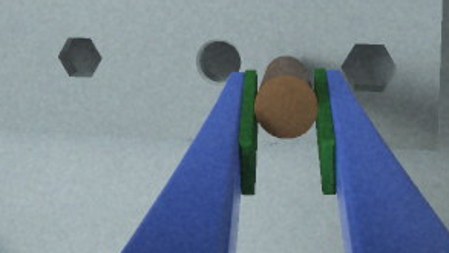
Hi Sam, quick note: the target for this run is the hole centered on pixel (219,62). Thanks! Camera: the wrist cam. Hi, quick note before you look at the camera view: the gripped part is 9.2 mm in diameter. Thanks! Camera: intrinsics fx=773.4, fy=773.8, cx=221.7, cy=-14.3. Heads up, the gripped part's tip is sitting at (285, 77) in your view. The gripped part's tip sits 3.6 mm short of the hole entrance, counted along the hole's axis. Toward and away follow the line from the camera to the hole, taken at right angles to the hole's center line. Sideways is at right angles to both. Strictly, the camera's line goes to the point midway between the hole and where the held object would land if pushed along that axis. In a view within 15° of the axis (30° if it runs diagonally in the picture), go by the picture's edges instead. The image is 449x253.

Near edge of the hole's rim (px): (229, 44)
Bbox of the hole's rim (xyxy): [199, 41, 240, 83]
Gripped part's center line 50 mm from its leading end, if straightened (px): (254, 160)
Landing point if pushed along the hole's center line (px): (287, 72)
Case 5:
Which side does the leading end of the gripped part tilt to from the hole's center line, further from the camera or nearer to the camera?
Further
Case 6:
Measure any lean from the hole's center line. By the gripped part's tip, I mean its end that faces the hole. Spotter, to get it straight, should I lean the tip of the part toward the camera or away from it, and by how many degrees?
Toward the camera, 12°
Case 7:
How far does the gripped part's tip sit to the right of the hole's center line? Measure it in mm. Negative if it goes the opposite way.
14.2
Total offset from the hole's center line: 15.2 mm
